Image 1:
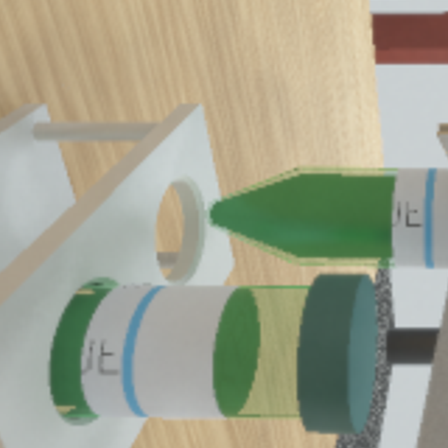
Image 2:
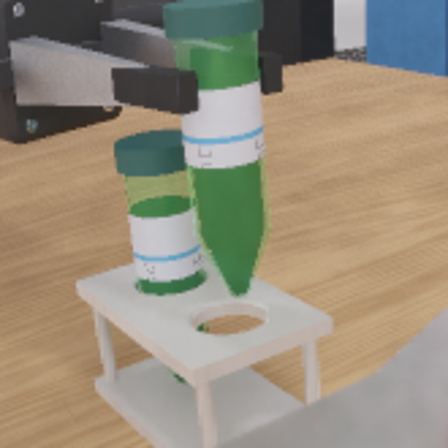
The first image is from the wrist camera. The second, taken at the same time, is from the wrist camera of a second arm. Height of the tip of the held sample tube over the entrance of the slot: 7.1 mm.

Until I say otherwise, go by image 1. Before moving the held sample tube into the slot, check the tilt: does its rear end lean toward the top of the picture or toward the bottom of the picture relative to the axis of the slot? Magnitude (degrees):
1 degree down

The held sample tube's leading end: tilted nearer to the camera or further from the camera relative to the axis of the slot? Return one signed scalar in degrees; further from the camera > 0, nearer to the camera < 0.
-1
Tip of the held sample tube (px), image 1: (211, 213)
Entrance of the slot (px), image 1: (182, 230)
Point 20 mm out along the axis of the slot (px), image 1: (264, 230)
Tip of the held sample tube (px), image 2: (240, 294)
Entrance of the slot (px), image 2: (229, 315)
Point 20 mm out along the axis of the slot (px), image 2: (223, 258)
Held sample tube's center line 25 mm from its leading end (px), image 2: (231, 220)
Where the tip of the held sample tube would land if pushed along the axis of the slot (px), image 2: (242, 314)
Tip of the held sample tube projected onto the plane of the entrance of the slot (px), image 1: (182, 213)
